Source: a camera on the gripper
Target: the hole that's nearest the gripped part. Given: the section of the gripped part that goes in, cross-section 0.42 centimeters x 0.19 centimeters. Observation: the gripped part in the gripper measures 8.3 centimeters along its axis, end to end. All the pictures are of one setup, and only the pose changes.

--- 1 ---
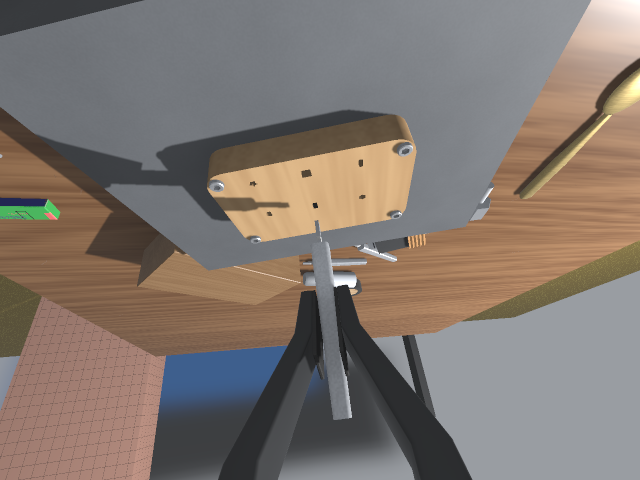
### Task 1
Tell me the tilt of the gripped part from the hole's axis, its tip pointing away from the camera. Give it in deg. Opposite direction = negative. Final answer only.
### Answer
0
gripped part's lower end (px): [317, 222]
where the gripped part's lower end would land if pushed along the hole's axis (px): [314, 205]
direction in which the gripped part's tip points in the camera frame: [-0.11, -0.86, 0.49]

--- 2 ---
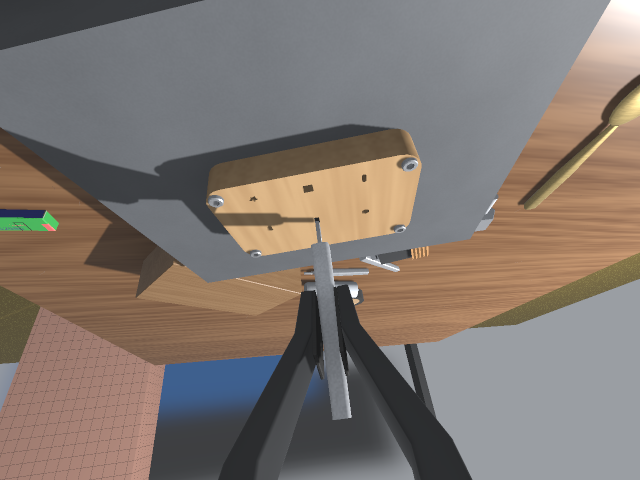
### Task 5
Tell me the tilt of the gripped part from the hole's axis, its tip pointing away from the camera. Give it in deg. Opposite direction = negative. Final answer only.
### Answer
0
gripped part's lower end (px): [317, 223]
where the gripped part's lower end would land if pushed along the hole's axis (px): [317, 220]
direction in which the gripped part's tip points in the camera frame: [-0.11, -0.86, 0.50]
